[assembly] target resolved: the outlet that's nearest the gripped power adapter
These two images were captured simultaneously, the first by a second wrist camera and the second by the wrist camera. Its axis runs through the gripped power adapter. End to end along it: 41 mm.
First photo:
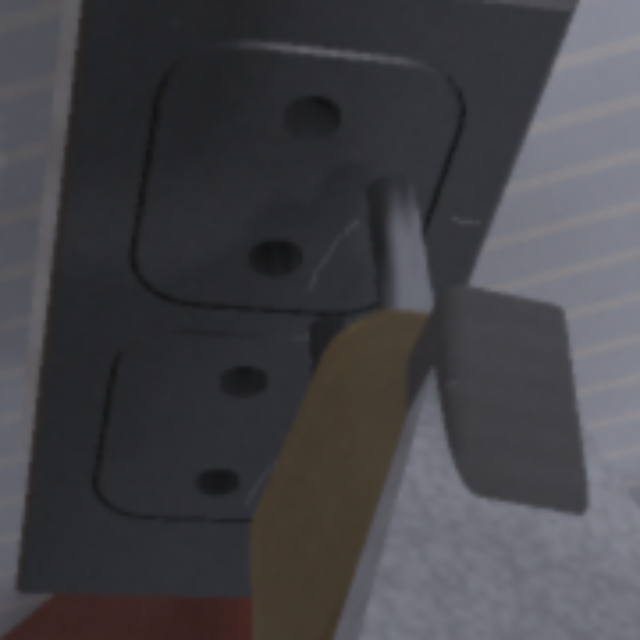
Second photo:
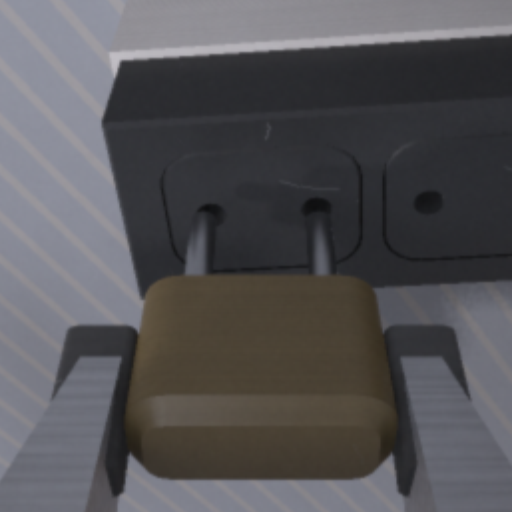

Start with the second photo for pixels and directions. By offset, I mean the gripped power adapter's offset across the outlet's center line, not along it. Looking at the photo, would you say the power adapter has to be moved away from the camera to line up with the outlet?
Yes

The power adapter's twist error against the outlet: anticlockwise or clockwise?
The twist error is clockwise.

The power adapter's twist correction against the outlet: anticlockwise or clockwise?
The twist correction is anticlockwise.

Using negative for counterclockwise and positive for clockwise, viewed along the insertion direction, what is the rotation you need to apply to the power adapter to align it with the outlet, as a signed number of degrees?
-4°
